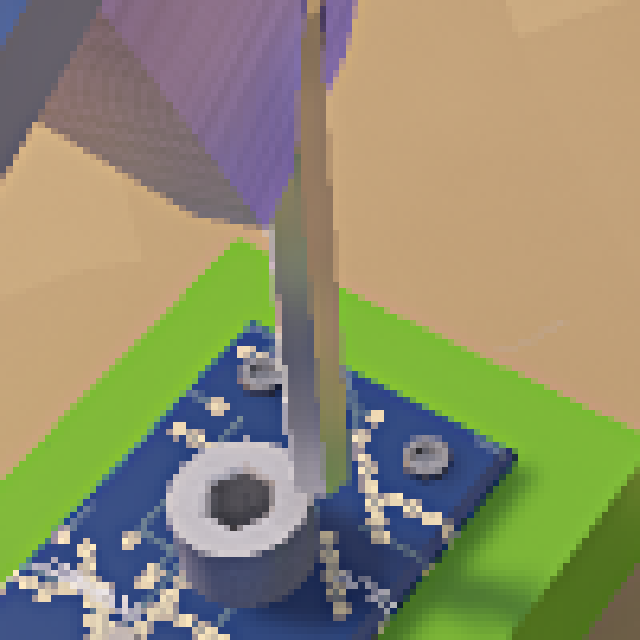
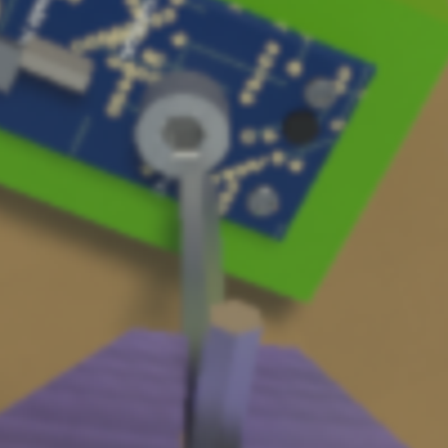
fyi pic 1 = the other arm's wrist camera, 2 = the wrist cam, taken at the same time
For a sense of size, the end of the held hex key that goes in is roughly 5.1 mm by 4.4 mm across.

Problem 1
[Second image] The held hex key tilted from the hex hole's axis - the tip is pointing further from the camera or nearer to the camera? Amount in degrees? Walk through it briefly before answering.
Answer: Tip at (198, 186)
30 mm back along its center line: (203, 332)
If it were straight, that would be at (196, 323)
The difference has a component of 9.1 px further from the camera
At about 7.75 px/mm, that's 9.1 / 7.75 = 1.2 mm
Its tail end leans asin(1.2 / 30) = 2° that way, so its tip points nearer to the camera
=> Nearer, 2°

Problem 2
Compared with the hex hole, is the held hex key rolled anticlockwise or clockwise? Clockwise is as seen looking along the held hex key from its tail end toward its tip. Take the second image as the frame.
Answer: Anticlockwise

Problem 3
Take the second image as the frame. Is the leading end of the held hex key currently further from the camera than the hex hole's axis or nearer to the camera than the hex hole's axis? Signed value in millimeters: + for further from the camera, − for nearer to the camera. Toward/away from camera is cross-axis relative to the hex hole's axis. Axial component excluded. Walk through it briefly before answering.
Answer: The second image: tip at (198, 186), hex hole at (182, 136)
The first image: tip at (319, 475), hex hole at (239, 497)
Let g be the gap along the axis, d the offset away from the second image's camera, and s the offset to the right in the second image
s ≈ 2.0 mm
In the second image it looks 6.2 mm out along the axis: 0.45 g + 0.89 d - 0.01 s = 6.2
In the first image it looks 0.3 mm out along the axis: 0.6 g - 0.32 d + 0.73 s = 0.3
Solving: g = 1.4 mm, d = 6.3 mm
=> 6.3

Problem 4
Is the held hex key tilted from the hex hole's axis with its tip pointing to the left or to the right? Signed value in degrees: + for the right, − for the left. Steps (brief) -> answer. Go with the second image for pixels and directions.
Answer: Tip at (198, 186)
30 mm back along its center line: (203, 332)
If it were straight, that would be at (196, 323)
The difference has a component of 7.3 px to the right
At about 9.53 px/mm, that's 7.3 / 9.53 = 0.8 mm
Its tail end leans asin(0.8 / 30) = 2° that way, so its tip points to the left
=> -2

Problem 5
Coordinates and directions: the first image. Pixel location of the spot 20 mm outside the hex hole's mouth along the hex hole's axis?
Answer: (205, 334)

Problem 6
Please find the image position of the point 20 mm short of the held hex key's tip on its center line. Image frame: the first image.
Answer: (306, 306)

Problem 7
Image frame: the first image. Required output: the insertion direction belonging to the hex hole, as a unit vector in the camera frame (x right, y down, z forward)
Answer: [0.01, 0.66, 0.75]

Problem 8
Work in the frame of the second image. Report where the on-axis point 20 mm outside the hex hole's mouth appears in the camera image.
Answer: (180, 217)

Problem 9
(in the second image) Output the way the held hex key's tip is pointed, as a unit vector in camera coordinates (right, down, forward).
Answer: [-0.02, -0.39, 0.92]

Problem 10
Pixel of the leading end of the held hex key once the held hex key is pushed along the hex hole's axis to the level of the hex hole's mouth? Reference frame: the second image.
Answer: (198, 180)

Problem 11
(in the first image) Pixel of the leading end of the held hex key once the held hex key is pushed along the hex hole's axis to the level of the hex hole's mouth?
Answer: (321, 485)
